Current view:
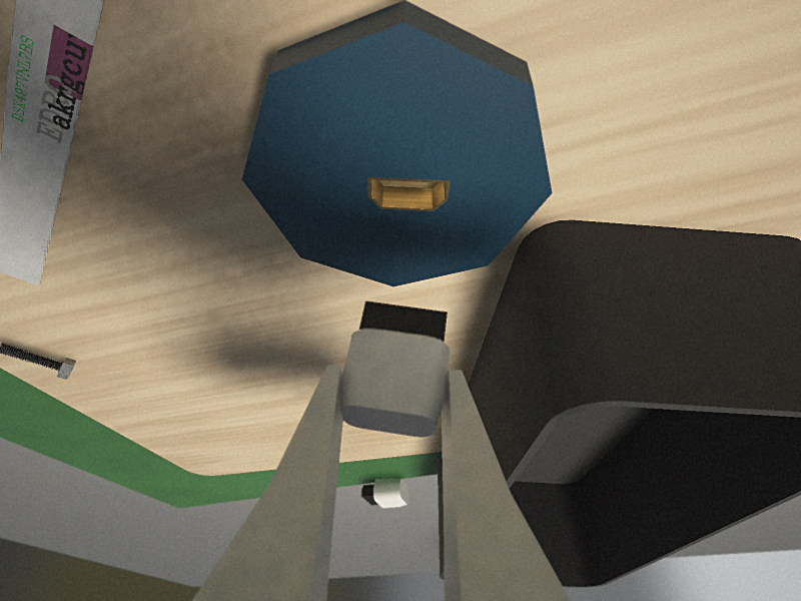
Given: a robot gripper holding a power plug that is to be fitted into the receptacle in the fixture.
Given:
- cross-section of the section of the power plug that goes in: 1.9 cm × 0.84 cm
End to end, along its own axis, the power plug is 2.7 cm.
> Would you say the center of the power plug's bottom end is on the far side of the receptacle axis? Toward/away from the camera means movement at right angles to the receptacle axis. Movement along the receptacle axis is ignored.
Yes
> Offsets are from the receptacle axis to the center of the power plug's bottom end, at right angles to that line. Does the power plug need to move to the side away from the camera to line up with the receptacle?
No
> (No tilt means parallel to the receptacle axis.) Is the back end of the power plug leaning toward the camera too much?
No
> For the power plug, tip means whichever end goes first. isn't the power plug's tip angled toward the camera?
yes
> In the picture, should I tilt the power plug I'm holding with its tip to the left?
Yes
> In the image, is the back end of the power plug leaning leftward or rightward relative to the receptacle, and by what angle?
Leftward, 6.9°
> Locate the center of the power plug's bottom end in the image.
x=405, y=315
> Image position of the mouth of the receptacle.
x=408, y=194
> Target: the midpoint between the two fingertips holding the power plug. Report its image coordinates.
x=393, y=384
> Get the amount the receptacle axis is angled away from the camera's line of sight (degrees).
39.4
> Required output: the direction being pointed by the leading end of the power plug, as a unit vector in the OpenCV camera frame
[0.15, -0.82, 0.56]
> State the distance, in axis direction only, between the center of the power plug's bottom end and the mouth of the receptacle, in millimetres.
33
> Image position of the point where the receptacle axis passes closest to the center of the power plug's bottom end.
x=405, y=291
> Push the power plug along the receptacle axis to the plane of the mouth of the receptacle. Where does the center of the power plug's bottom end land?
x=408, y=220
